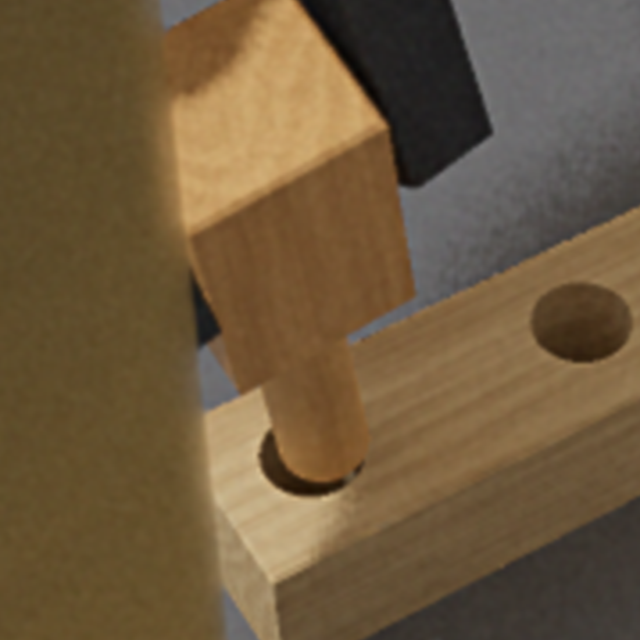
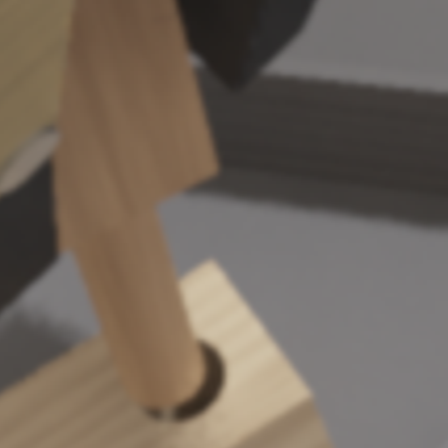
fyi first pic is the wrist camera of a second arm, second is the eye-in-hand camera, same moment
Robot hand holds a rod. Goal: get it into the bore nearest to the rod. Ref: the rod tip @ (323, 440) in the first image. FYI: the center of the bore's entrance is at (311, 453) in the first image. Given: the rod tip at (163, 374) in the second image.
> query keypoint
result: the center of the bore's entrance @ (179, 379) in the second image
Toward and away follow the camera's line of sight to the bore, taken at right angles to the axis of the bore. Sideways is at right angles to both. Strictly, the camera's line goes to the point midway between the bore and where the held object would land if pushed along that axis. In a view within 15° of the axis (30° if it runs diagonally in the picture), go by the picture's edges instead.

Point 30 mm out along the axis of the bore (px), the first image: (292, 263)
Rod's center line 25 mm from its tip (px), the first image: (291, 320)
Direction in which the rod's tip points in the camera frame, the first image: [0.05, 0.41, 0.91]
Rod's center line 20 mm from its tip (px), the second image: (123, 257)
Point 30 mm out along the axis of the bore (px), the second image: (98, 241)
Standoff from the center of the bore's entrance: 2.1 mm
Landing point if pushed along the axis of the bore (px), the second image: (168, 382)
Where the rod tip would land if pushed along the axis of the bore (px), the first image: (325, 451)
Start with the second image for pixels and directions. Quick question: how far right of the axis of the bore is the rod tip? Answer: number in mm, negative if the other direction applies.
-1.3
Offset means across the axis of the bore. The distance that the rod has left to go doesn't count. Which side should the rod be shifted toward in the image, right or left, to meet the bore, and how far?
Right, 1.3 mm
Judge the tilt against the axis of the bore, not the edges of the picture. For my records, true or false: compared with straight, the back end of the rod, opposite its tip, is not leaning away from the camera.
False
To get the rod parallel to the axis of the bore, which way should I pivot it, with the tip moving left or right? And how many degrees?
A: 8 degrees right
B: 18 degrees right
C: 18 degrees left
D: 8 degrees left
A
